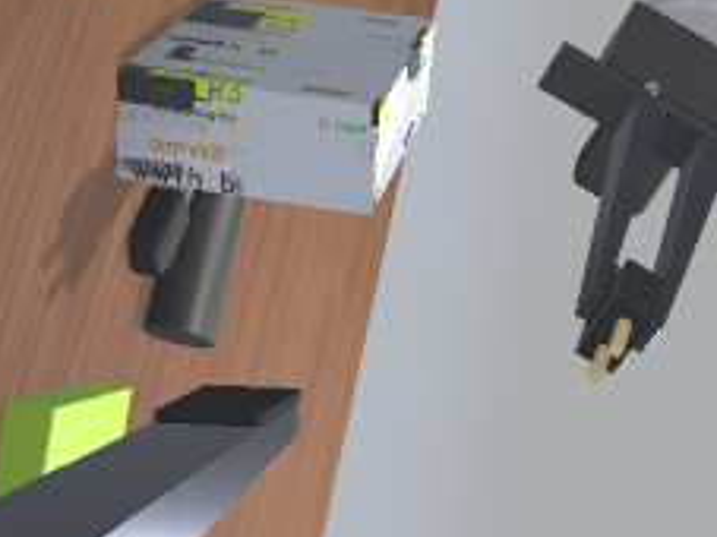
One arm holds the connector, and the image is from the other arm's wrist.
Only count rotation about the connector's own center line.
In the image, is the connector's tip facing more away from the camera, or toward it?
toward
